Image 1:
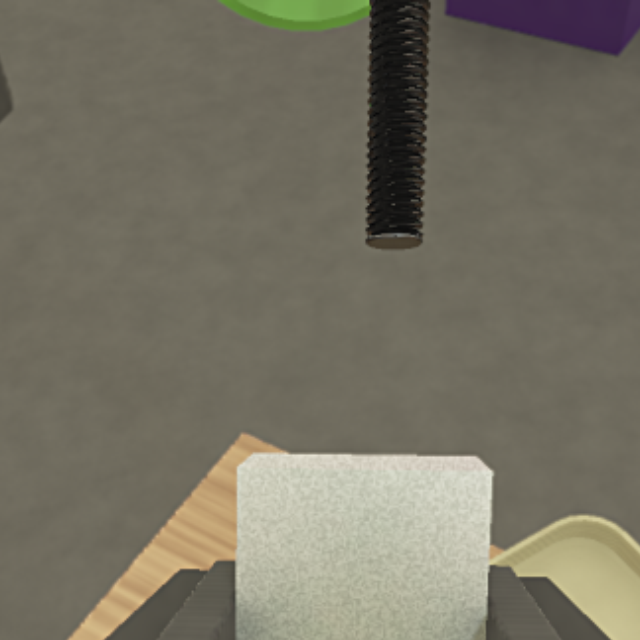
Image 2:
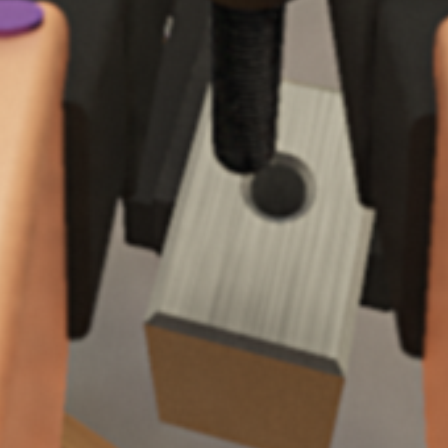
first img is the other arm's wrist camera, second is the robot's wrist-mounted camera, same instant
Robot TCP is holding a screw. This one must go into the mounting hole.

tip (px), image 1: (394, 244)
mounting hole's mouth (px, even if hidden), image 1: (365, 457)
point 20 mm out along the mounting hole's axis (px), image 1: (368, 296)
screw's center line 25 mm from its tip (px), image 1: (398, 43)
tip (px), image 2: (243, 147)
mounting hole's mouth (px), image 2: (278, 186)
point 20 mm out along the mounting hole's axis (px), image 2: (282, 119)
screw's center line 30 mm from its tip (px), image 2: (248, 6)
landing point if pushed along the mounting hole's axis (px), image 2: (242, 242)
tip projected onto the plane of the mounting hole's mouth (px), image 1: (388, 459)
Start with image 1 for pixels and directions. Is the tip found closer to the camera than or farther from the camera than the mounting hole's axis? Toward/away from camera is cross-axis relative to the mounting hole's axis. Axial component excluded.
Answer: farther
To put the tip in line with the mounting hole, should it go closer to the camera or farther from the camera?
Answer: closer
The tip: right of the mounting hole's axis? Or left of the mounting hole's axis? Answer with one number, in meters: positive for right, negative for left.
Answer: 0.003
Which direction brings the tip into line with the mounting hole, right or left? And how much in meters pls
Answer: left, 0.003 m
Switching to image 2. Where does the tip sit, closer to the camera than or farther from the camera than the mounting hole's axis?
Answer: closer
